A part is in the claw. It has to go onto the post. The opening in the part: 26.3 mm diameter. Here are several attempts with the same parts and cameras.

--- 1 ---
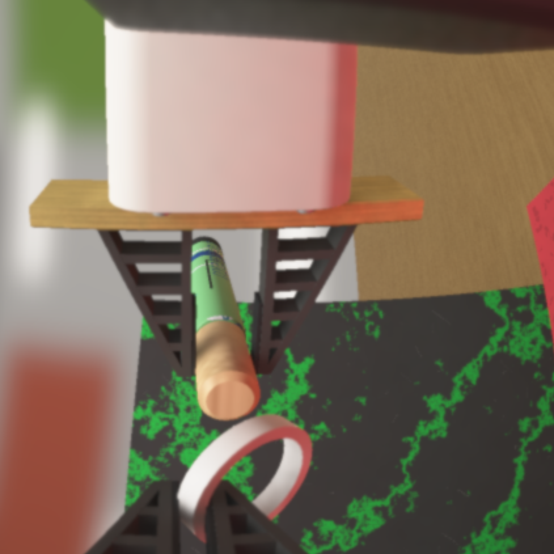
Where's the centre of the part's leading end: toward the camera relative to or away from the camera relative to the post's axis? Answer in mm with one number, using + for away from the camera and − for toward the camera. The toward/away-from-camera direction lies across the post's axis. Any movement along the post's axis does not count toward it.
1.7
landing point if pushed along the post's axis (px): x=227, y=405

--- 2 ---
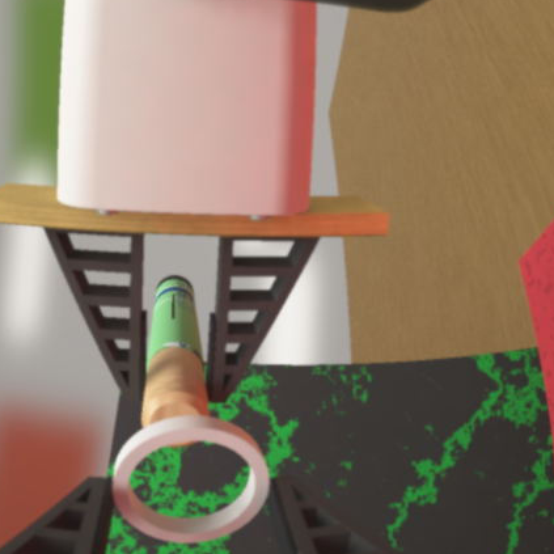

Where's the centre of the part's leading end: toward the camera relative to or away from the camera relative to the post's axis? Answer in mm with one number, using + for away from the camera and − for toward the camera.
5.4
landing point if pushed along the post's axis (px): x=188, y=442

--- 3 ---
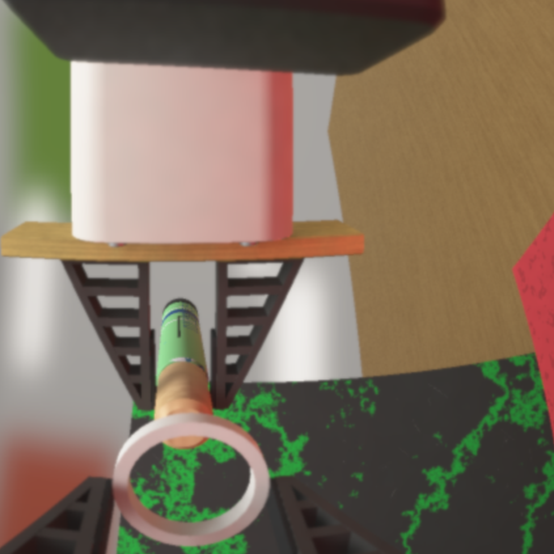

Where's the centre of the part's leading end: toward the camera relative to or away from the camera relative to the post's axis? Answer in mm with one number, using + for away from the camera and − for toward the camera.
-2.2
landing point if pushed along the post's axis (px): x=187, y=420
